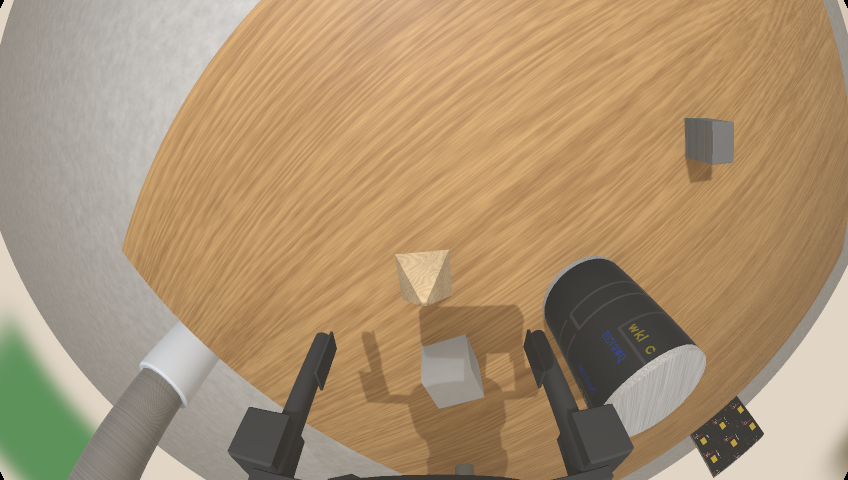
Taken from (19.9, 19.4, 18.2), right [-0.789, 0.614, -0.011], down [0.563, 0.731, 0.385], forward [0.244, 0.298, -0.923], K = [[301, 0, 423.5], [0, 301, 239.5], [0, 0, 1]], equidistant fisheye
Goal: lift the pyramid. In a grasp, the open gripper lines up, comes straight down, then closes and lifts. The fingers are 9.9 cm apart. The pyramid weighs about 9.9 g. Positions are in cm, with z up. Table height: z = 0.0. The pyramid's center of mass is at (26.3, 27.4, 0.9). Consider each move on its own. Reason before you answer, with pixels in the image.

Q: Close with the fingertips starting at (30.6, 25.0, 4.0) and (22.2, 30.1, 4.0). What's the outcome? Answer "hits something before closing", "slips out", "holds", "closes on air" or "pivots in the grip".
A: Open fingertips: (343, 317) and (508, 303)
Their height above the table: 4.0 cm
Way in: clear.
Between the pads: nothing. They close 0.6 cm short of it.
Answer: closes on air

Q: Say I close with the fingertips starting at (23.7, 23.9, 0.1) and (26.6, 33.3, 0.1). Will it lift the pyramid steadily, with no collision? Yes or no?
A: Open fingertips: (423, 215) and (468, 330)
Their height above the table: 0.1 cm
Way in: a finger hits the steel cube at (468, 368).
Answer: No
